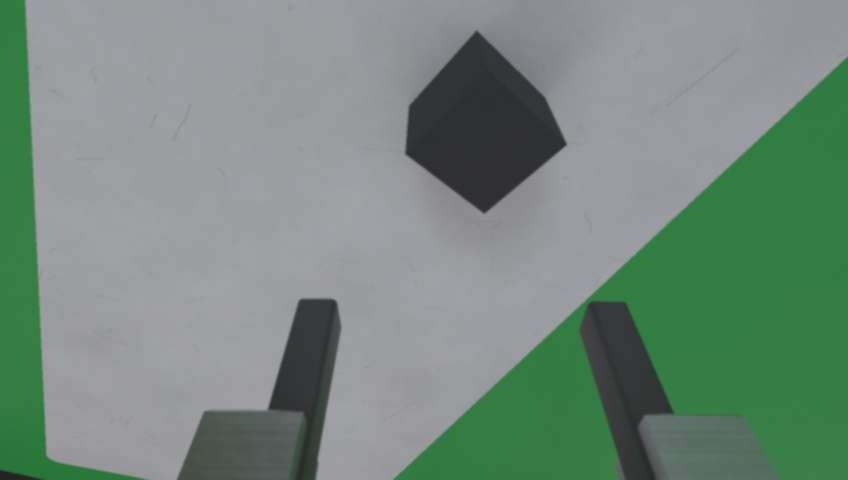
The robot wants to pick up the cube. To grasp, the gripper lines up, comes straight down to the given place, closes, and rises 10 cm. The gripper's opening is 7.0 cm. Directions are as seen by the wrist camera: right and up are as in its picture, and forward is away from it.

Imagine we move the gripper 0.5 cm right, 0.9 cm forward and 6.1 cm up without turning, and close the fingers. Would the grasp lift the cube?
Yes.

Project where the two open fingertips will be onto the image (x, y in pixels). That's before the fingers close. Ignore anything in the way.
(361, 112) and (588, 114)

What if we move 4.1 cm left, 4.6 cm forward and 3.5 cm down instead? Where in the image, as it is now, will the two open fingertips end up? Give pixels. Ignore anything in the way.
(255, 384) and (435, 386)

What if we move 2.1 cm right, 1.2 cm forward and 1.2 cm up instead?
(415, 270) and (637, 272)

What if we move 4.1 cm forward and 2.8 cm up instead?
(359, 222) and (545, 224)

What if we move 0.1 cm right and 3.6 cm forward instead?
(359, 298) and (550, 300)
